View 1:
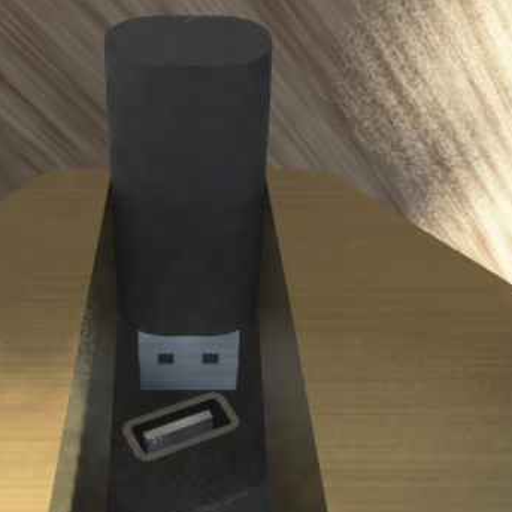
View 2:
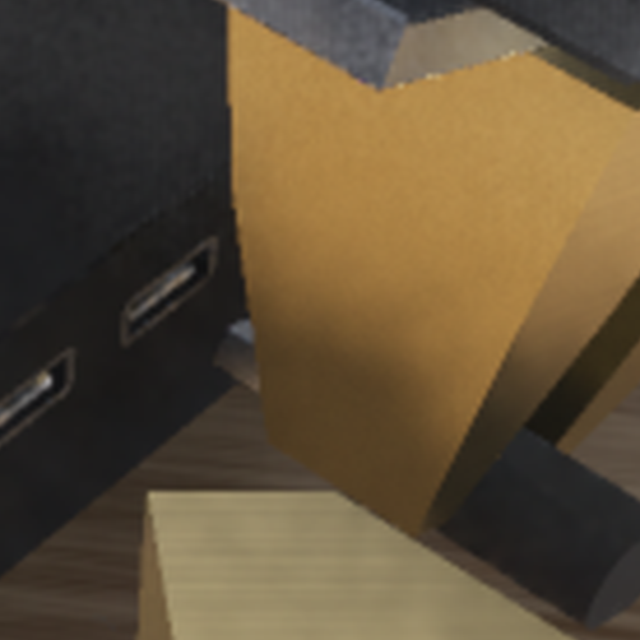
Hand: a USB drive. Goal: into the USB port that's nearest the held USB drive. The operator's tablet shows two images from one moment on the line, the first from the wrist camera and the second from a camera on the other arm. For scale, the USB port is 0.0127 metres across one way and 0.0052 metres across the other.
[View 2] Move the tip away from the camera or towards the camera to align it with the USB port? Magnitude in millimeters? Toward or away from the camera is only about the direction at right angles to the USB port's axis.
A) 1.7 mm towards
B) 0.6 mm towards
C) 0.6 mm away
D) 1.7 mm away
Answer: D
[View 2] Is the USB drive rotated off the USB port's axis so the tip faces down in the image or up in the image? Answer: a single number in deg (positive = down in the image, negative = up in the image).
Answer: 2
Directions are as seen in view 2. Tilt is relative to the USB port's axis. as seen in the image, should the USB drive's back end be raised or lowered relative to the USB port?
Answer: it should be lowered.
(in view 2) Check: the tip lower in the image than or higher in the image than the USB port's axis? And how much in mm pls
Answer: higher, 1.4 mm
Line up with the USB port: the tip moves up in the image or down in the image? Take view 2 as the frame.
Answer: down
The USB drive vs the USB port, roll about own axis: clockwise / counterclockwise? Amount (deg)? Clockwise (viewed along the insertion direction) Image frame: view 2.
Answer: clockwise, 25°
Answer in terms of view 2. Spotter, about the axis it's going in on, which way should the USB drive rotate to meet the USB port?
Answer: Counterclockwise
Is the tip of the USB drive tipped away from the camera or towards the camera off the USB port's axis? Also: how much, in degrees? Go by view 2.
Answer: away, 1°
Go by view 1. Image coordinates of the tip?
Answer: (188, 377)
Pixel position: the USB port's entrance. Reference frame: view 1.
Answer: (181, 425)
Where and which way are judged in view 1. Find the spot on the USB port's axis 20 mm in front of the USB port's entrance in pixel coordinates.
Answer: (181, 311)
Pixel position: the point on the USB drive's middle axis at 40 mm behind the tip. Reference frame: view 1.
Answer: (188, 100)
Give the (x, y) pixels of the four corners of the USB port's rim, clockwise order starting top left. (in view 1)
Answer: (129, 427), (215, 397), (232, 423), (144, 455)
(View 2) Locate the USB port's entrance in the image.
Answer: (168, 291)
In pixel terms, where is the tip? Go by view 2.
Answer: (251, 332)
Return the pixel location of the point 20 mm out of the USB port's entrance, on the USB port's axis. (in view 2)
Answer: (316, 395)
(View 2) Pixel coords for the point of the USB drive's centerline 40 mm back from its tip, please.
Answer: (574, 539)
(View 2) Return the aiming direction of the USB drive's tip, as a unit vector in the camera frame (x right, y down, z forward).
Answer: [-0.73, -0.53, 0.44]
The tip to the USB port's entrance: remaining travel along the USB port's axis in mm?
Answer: 11.0 mm
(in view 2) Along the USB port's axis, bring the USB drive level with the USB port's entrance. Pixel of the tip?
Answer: (170, 276)
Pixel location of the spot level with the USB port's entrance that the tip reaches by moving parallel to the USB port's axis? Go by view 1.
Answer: (187, 437)
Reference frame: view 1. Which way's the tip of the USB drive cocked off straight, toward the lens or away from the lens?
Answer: Away
